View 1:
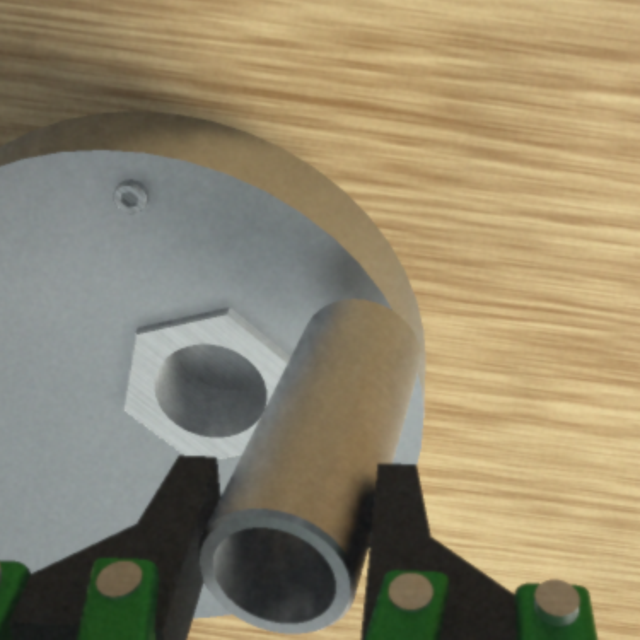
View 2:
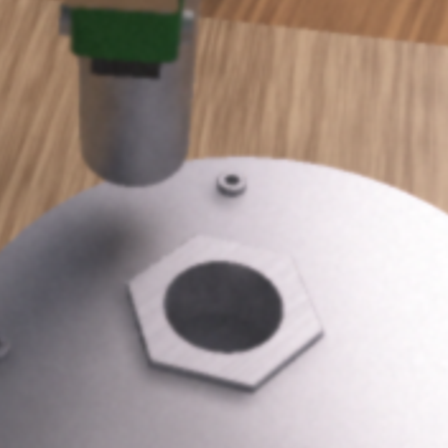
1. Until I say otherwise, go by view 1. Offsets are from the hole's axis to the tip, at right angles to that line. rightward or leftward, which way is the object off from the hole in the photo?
rightward
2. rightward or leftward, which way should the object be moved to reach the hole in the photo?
leftward
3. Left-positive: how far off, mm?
-22.7 mm
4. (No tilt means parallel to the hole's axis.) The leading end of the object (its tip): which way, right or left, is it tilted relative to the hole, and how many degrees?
Right, 7°
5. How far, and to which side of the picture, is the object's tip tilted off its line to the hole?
7° to the right
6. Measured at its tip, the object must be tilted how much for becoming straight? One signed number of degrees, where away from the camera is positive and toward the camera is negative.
+2°
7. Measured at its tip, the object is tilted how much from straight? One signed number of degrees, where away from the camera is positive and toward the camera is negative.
-2°
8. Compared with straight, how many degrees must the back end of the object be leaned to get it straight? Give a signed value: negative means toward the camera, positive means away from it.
-2°
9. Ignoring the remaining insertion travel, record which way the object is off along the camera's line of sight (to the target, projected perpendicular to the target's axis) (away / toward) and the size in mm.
Toward, 23.1 mm
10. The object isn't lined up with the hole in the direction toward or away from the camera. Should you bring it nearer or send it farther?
Farther
